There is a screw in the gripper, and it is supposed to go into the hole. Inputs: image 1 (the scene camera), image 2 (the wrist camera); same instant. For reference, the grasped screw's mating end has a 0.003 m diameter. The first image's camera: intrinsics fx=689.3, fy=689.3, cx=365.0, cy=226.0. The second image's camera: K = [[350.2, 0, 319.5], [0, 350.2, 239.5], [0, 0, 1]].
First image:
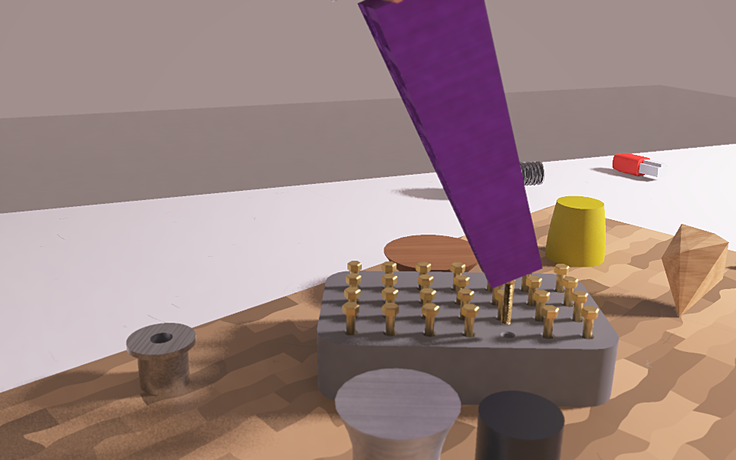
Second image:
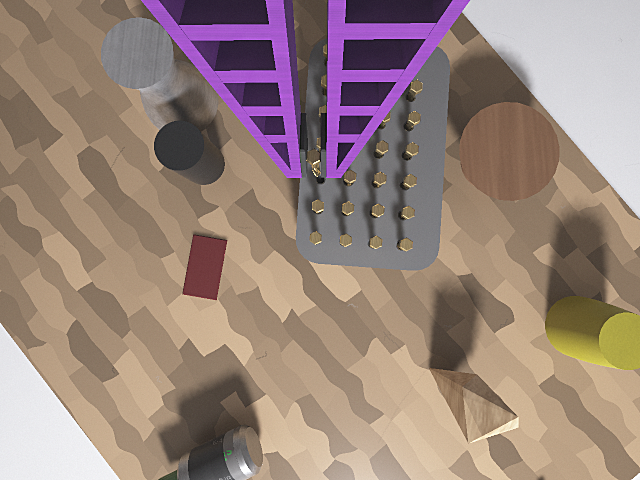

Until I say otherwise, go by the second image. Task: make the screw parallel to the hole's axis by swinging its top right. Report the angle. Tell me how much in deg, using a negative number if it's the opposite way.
1

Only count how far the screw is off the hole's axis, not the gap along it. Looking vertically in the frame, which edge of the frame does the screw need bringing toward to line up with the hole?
The bottom edge

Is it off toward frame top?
Yes

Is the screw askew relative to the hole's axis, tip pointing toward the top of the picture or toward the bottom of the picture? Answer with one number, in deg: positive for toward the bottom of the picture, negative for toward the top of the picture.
-1
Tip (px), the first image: (505, 322)
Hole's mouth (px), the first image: (507, 334)
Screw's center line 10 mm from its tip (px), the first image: (508, 293)
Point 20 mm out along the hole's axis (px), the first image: (512, 277)
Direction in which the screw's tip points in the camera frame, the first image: [-0.03, 0.94, 0.35]
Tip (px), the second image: (316, 172)
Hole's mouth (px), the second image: (320, 179)
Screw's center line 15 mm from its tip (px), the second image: (315, 164)
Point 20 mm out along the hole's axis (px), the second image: (319, 167)
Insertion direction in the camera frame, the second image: [0.01, 0.04, 1.00]
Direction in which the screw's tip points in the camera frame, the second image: [0.03, 0.02, 1.00]
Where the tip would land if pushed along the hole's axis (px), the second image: (317, 175)
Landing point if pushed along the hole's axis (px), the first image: (504, 336)
